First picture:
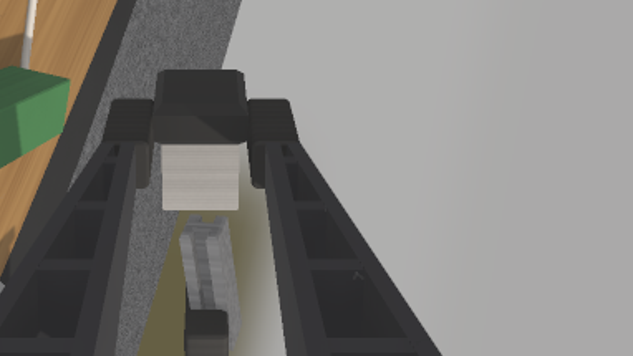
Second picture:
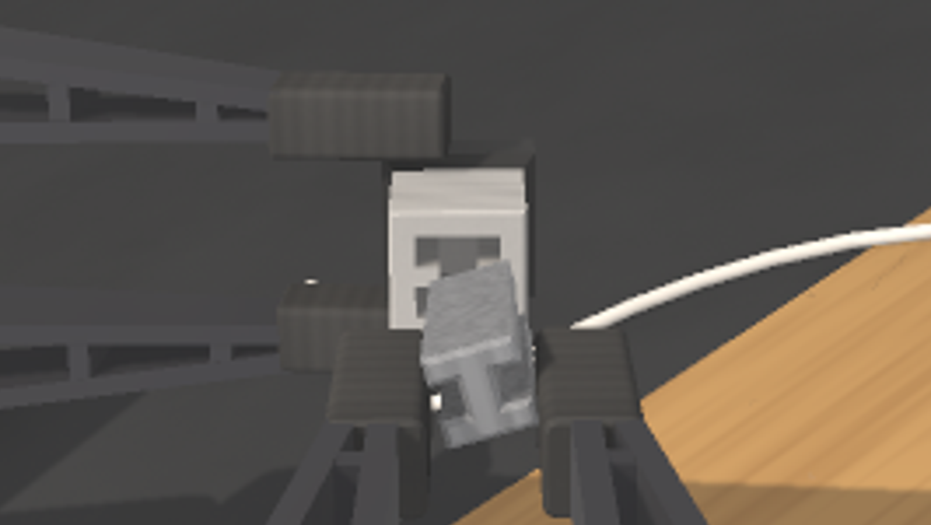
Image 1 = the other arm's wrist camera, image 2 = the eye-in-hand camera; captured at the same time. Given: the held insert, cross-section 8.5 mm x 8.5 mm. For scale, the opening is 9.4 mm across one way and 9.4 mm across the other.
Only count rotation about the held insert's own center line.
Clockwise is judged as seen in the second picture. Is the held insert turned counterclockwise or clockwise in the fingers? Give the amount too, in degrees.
counterclockwise, 16 degrees

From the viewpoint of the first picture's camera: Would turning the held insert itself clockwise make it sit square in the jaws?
no

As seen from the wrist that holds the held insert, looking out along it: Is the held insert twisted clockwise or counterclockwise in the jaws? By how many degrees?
counterclockwise, 16 degrees

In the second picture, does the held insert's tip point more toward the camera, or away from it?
away
